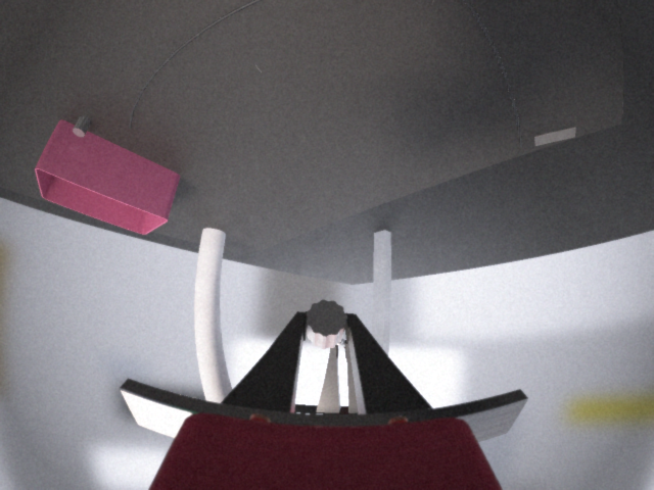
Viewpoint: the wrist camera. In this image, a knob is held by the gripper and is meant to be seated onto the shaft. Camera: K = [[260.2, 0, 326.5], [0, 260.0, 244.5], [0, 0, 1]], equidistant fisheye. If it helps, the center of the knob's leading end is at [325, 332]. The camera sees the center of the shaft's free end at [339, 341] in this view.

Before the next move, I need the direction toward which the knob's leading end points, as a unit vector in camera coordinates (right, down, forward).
[-0.04, 0.66, 0.75]

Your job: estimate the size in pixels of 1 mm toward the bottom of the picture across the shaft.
1.3

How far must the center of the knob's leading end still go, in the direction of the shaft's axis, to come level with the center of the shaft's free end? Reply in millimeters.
Can't tell exactly when looking along the axis: roughly 56 to 77 mm. A side view would settle it.

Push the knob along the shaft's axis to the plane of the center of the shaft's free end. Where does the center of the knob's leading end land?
[341, 340]

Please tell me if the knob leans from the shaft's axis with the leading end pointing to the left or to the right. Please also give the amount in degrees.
left, 12°

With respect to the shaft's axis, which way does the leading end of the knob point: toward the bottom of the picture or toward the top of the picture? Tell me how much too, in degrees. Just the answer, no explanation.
down, 16°

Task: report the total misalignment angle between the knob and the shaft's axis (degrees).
20°
